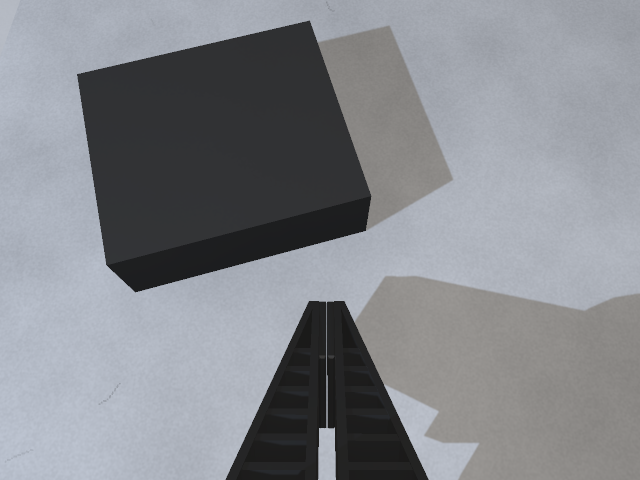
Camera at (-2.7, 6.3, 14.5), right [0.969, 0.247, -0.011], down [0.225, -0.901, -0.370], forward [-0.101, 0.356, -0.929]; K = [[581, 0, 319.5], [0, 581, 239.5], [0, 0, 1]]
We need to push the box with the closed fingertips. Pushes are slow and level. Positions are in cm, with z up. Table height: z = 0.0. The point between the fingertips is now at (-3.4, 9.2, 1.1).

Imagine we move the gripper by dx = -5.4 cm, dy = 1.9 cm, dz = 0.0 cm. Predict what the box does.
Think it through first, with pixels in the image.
The push goes from (326, 334) to (139, 212).
In the image, it goes mostly left.
The center of mass is at (224, 154).
The push's line passes below the center of mass.
Pushing left, below the center of mass, turns it clockwise.
Answer: It slides, and turns clockwise by about 30° (seen from above).
